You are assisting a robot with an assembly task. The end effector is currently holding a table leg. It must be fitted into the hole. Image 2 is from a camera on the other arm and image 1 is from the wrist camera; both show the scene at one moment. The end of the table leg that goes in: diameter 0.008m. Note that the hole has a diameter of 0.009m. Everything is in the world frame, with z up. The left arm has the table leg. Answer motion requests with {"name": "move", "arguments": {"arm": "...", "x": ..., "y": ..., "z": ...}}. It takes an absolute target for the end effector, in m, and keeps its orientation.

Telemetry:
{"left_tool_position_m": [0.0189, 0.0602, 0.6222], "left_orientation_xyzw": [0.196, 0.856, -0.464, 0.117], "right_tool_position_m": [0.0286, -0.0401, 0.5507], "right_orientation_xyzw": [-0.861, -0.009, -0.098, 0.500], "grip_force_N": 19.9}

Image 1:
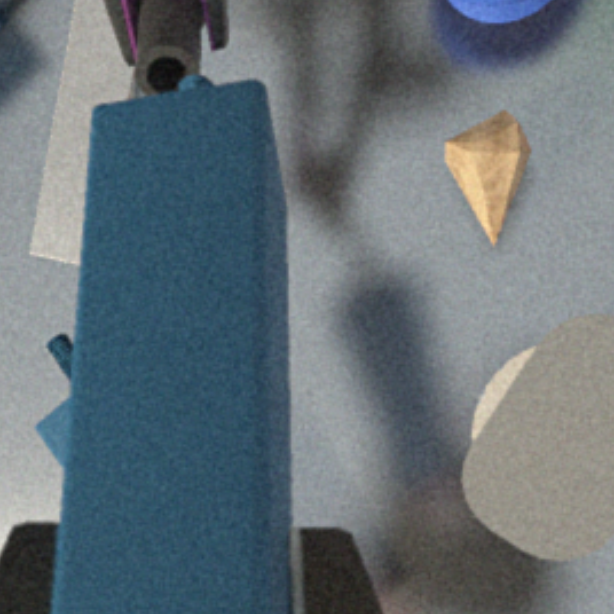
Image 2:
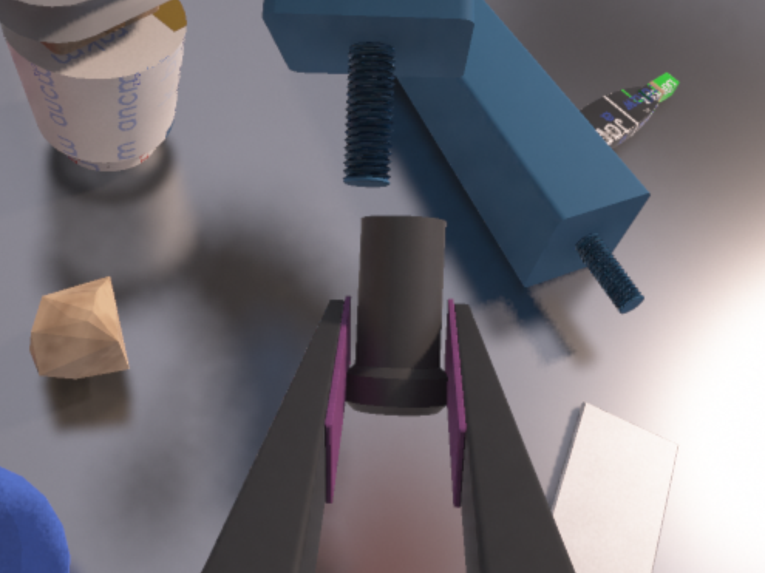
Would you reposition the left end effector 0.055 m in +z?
{"name": "move", "arguments": {"arm": "left", "x": 0.0189, "y": 0.0602, "z": 0.6772}}
